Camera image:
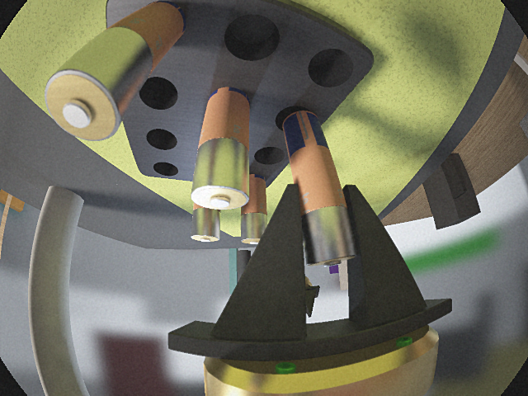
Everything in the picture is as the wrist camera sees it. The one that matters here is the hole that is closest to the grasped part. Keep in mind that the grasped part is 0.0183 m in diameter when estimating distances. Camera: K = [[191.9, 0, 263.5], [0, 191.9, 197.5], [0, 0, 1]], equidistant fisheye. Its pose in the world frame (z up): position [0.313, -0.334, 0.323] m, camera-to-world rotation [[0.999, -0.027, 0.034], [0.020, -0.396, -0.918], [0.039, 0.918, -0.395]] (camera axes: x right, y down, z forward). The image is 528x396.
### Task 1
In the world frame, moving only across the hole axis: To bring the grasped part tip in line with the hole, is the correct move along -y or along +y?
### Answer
+y
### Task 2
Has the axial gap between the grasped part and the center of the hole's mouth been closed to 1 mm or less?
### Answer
yes
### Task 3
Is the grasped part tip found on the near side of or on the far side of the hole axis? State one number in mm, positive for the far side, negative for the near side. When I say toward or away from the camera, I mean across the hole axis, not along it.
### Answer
2.9
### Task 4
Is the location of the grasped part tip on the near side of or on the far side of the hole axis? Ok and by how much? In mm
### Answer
far side, 2.9 mm
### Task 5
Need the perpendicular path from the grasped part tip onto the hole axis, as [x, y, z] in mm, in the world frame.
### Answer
[-3.4, 2.0, 0.0]
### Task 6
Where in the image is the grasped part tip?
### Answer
[300, 124]
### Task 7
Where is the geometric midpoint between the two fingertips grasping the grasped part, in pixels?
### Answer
[320, 188]
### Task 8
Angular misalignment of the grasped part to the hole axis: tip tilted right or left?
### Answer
left
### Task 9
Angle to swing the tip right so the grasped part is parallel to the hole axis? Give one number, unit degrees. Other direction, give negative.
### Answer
3
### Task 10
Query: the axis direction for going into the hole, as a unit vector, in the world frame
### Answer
[0.00, 0.00, -1.00]
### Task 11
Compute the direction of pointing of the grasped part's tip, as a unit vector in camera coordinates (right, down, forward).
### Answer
[-0.09, -0.90, 0.43]
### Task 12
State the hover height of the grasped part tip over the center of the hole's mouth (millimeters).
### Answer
0.6 mm
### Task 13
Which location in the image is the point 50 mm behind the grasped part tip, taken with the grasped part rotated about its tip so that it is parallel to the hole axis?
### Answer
[317, 223]
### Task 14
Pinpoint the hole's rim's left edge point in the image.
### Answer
[275, 123]
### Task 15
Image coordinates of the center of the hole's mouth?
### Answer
[294, 120]
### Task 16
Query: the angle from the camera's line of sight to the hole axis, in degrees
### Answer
45 deg
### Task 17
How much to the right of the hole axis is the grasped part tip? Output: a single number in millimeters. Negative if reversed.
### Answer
2.6
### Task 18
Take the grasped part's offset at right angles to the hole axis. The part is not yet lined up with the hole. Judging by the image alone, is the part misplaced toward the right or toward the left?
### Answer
Toward the right
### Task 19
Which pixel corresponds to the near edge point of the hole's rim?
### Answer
[291, 106]
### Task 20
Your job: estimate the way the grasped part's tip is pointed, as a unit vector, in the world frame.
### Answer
[-0.05, -0.04, -1.00]
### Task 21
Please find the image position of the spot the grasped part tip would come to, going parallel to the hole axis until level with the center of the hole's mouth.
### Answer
[300, 123]
